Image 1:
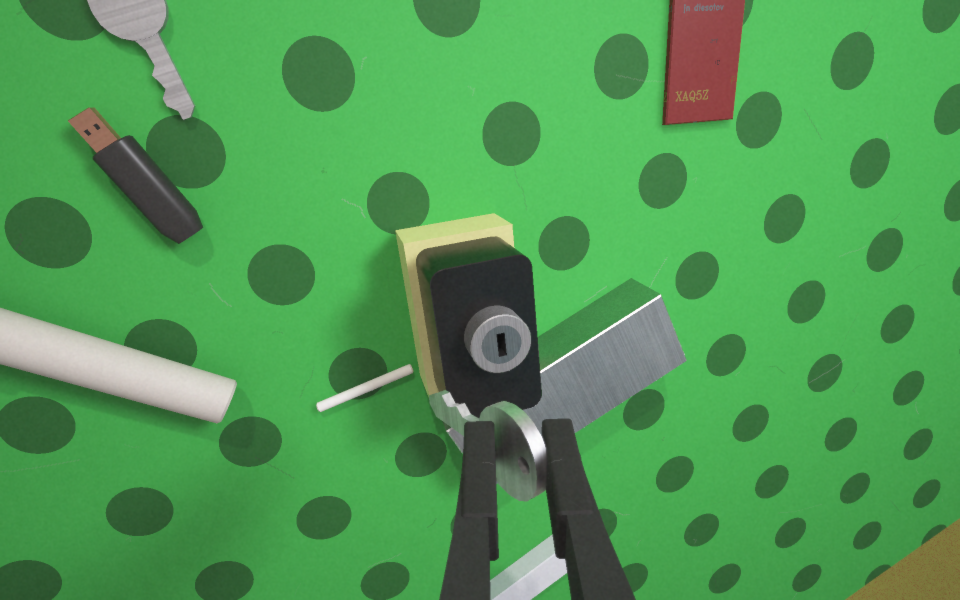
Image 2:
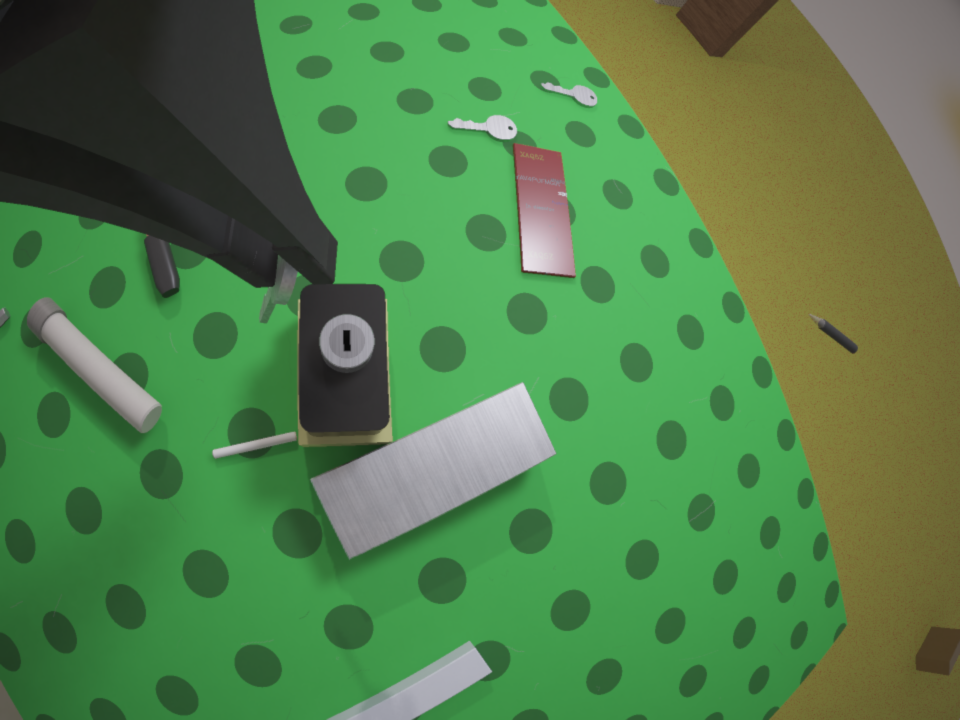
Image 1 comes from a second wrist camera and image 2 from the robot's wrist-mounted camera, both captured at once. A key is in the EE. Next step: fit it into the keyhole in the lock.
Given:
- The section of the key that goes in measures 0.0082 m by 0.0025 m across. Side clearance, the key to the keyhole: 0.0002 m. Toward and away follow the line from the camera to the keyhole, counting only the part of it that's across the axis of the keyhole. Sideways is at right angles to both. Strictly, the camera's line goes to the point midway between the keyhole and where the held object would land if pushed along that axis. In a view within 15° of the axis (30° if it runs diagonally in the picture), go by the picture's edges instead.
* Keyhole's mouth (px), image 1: (501, 344)
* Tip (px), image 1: (433, 398)
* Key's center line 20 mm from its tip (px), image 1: (471, 423)
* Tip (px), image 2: (263, 314)
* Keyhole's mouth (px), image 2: (346, 340)
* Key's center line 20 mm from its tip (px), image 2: (274, 289)
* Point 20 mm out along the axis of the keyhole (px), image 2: (347, 325)
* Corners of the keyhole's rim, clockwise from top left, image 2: (343, 329), (350, 329), (350, 351), (343, 351)
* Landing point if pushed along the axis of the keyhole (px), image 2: (273, 336)
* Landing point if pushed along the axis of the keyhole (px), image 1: (417, 357)
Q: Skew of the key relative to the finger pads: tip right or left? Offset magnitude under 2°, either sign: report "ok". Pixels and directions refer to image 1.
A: Left
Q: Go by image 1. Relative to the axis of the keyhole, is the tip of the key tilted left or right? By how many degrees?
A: 19° left
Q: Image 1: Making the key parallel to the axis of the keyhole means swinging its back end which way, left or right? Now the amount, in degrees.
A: 19° left
